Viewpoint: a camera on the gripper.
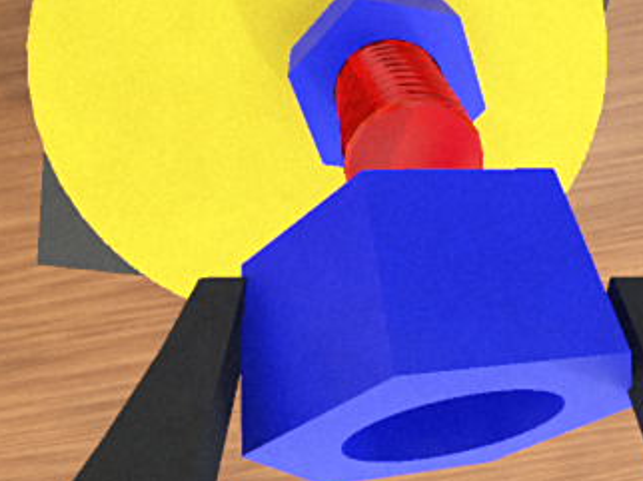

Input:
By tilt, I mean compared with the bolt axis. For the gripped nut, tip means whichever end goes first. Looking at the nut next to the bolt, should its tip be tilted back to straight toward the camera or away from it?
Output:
Its tip should be tilted back away from the camera.

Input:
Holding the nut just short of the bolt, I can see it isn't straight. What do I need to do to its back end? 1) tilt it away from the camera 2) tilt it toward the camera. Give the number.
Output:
2

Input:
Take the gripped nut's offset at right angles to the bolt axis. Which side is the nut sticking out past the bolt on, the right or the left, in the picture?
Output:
left

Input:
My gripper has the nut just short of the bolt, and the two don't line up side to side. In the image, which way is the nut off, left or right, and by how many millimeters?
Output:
Left, 3.4 mm
